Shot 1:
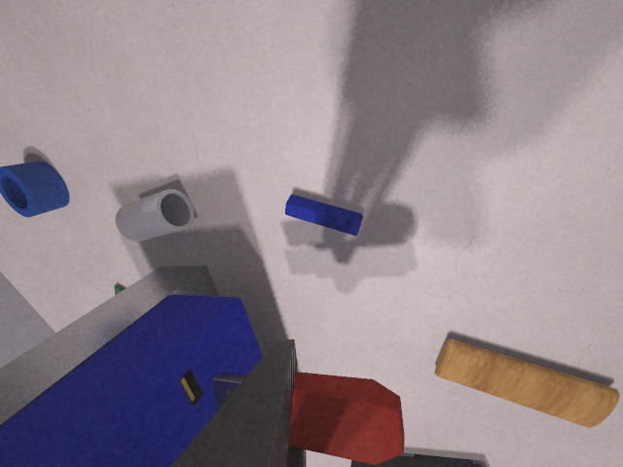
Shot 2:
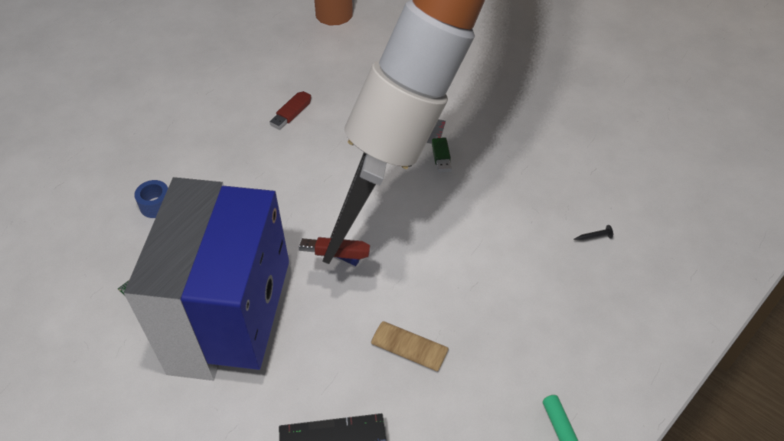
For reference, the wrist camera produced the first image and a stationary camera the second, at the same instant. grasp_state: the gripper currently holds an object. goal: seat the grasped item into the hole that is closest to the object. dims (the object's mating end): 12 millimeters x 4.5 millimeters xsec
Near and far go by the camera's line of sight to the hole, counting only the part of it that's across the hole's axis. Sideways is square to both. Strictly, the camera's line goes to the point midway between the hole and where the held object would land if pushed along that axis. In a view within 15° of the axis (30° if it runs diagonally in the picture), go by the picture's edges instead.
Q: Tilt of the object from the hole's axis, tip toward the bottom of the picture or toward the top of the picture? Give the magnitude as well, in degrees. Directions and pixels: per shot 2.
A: Down, 0.6°

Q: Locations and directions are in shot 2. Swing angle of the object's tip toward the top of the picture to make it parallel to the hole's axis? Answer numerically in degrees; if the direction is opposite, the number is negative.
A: 0.6

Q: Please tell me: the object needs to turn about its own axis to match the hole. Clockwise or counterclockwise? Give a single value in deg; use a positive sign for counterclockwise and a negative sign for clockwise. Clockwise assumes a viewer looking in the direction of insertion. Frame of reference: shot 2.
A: 23.9

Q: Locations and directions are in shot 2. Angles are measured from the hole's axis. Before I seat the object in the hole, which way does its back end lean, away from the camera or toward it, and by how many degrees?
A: Away from the camera, by 2.8 degrees.

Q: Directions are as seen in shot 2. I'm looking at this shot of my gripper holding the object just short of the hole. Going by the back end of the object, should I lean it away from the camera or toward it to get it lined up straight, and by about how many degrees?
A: Toward the camera, 2.8°
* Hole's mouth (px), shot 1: (191,387)
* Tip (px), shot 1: (219,395)
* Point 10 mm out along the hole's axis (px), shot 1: (215,393)
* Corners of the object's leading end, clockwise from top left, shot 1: (211,378), (222,371), (226,411), (215,421)
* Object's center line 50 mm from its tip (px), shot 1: (393,422)
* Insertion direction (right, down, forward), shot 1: [-0.91, 0.06, 0.40]
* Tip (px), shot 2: (300,244)
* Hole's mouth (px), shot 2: (280,247)
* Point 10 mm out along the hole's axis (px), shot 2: (293,248)
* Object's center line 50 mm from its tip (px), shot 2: (367,250)
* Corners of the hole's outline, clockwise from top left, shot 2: (282,238), (283,242), (279,256), (278,252)
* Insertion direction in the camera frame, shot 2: [-0.99, -0.10, 0.09]
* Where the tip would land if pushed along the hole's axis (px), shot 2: (281,242)
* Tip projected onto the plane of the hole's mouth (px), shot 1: (183,387)
